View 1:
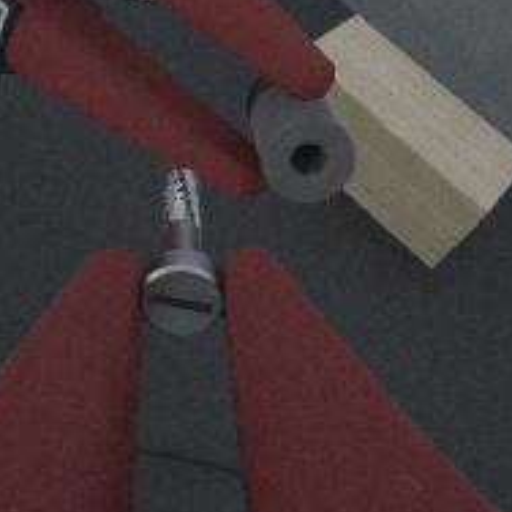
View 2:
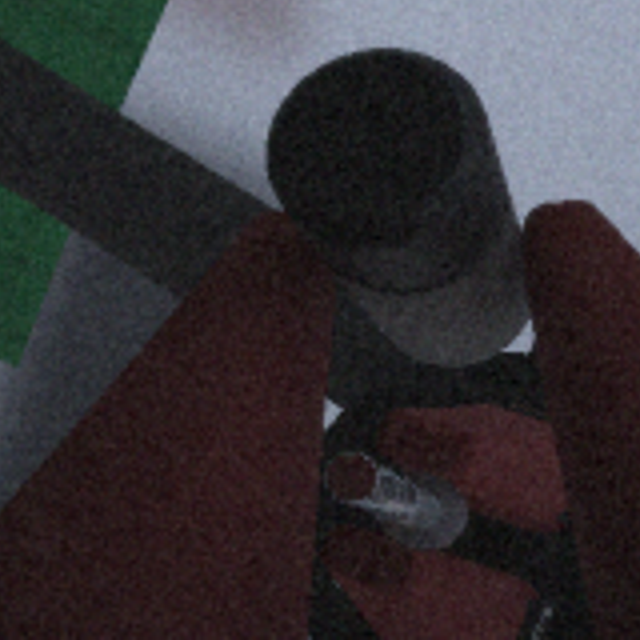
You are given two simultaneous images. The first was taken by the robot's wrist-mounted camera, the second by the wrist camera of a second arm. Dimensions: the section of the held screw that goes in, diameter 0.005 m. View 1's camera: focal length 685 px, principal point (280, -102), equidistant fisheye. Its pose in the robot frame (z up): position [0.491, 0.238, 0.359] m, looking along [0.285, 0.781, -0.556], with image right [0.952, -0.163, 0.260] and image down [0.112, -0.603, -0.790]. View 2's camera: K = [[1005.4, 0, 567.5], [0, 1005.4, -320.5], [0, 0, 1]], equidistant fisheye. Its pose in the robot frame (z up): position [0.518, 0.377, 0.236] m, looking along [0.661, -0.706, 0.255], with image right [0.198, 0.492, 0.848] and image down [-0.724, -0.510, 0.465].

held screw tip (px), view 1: (182, 181)
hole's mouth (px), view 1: (310, 162)
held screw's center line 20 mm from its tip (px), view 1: (181, 245)
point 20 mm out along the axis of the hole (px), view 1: (337, 219)
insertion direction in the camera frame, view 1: [-0.13, -0.01, 0.99]
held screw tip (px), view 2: (351, 477)
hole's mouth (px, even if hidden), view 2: (453, 291)
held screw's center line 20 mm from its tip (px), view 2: (401, 501)
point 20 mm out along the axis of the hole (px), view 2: (484, 345)
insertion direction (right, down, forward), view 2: [-0.07, -0.79, -0.61]
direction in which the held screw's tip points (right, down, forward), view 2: [-0.07, -0.79, -0.61]
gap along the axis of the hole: 1.4 mm
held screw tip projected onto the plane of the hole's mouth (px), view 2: (347, 475)
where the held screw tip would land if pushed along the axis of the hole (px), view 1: (182, 178)
